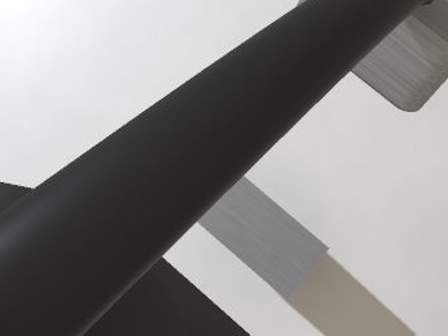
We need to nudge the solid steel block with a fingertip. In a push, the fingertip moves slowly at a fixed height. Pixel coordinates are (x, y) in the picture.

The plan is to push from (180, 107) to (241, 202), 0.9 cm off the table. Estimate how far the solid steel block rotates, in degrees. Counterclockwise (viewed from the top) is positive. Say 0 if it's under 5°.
0
